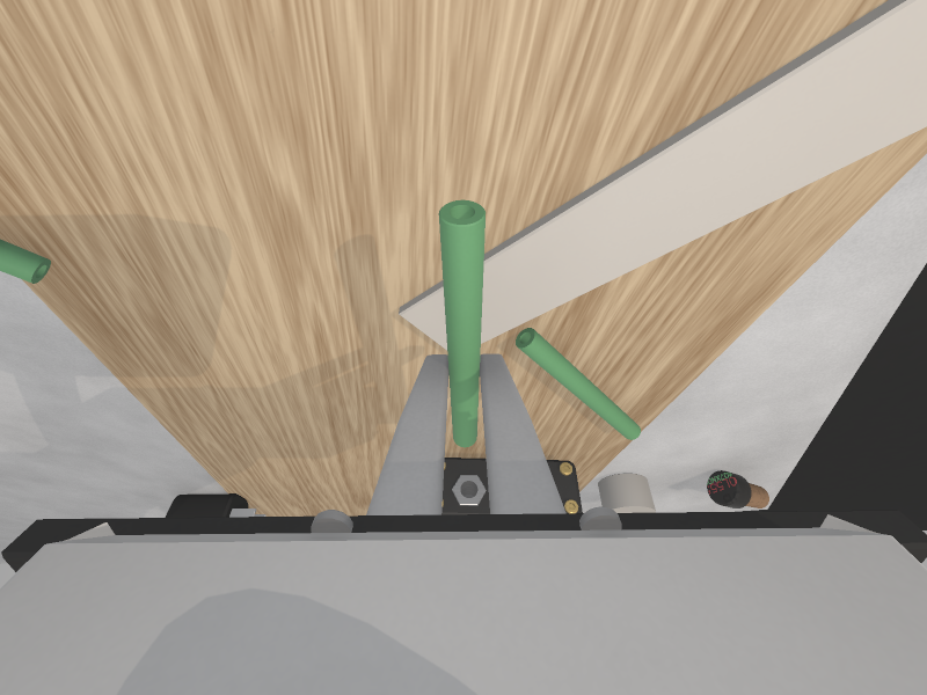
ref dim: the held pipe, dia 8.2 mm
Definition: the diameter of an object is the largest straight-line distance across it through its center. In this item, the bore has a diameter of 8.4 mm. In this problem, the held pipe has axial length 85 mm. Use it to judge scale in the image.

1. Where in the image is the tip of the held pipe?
(465, 436)
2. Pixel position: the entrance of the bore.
(469, 489)
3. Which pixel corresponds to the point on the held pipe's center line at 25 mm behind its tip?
(464, 396)
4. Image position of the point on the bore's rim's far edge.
(469, 480)
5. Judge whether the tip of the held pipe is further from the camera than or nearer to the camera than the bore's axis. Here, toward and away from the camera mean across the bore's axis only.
Nearer
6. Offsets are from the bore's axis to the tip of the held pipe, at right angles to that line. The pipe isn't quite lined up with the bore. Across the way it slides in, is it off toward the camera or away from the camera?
toward
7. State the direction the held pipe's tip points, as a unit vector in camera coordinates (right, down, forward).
[0.01, 0.64, 0.77]
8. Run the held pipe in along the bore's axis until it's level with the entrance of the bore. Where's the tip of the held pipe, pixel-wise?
(465, 502)
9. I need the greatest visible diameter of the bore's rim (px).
18
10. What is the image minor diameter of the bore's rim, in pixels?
17
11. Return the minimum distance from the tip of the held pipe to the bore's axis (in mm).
6.2
